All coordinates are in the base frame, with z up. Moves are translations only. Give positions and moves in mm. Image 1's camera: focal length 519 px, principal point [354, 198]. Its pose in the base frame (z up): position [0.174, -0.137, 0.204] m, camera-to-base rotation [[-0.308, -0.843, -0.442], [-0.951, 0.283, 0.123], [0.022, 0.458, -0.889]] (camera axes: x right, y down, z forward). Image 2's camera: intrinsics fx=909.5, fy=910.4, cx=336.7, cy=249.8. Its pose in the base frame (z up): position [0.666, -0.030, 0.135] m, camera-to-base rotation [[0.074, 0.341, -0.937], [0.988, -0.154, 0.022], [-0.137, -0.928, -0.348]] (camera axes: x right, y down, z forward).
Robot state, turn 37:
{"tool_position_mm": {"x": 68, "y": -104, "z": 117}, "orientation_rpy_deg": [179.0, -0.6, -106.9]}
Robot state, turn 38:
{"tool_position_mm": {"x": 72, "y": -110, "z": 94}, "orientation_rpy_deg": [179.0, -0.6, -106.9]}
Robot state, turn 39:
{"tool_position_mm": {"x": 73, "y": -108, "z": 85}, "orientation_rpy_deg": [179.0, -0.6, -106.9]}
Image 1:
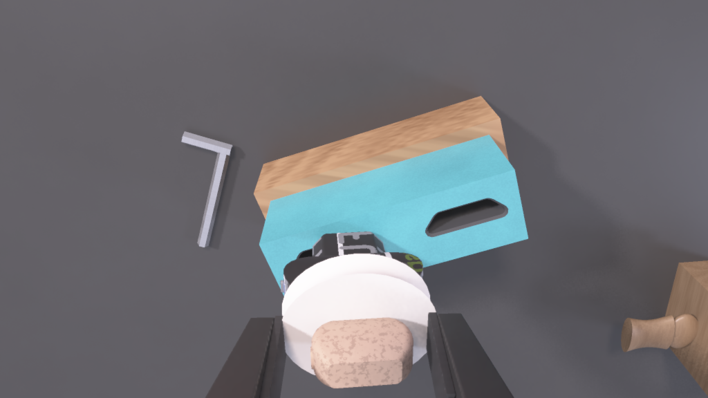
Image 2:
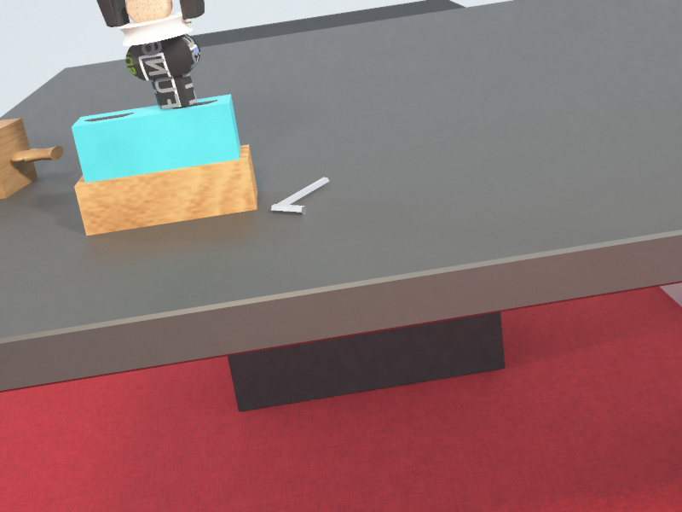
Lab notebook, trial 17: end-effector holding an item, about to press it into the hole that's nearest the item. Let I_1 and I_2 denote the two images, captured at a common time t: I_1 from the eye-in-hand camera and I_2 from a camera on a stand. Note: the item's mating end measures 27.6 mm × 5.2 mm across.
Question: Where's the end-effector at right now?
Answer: {"x": 73, "y": -108, "z": 85}
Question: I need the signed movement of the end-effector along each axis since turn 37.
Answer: {"x": 5, "y": -4, "z": -32}
